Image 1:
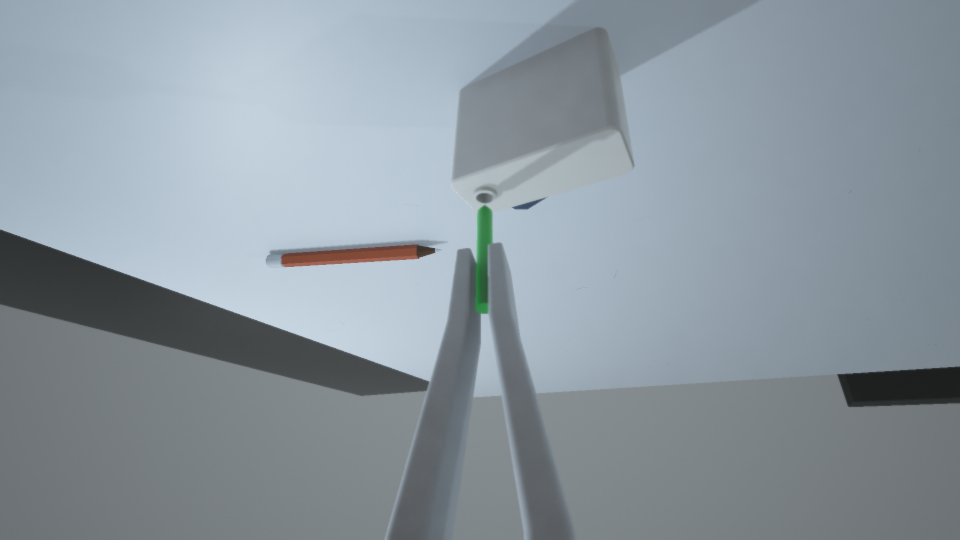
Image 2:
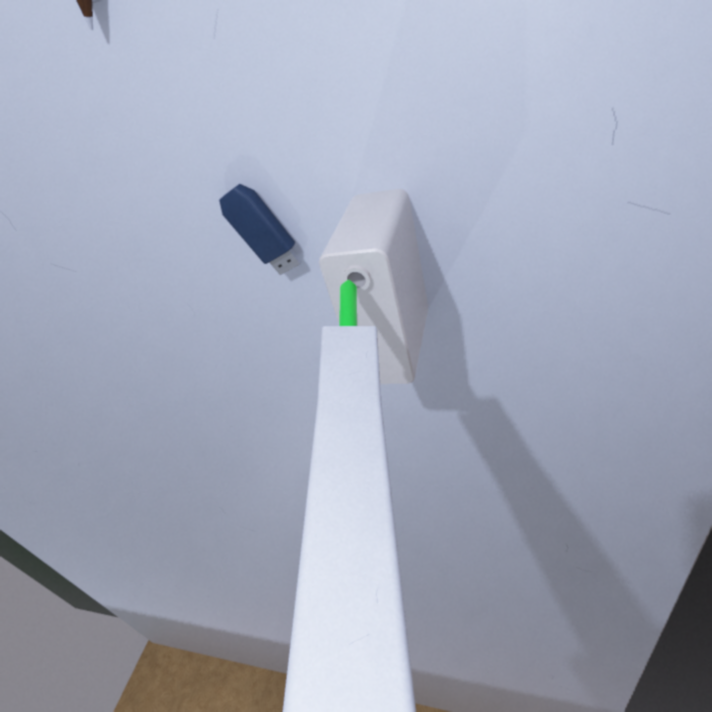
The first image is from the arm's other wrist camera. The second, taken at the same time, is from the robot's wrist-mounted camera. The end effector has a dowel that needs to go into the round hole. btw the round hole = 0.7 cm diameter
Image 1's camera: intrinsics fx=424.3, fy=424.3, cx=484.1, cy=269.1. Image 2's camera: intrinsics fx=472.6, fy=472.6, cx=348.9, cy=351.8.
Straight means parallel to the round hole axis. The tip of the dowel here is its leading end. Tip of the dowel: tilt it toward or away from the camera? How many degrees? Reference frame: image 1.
Toward, 15°
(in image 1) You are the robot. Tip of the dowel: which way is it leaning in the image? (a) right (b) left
b
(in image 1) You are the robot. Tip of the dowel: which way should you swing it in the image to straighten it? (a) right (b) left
a
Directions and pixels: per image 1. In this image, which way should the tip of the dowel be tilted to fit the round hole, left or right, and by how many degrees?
Right, 2 degrees
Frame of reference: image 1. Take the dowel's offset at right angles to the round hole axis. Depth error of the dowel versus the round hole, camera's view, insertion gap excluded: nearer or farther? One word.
farther
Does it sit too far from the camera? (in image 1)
Yes.
